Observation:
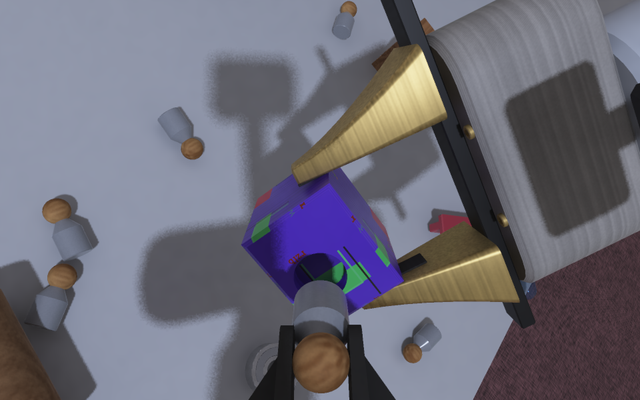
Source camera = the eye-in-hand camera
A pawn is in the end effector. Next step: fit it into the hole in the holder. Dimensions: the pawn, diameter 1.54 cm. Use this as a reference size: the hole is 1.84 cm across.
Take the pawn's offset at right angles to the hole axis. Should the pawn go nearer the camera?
No
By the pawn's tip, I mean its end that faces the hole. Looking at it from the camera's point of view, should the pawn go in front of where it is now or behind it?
behind
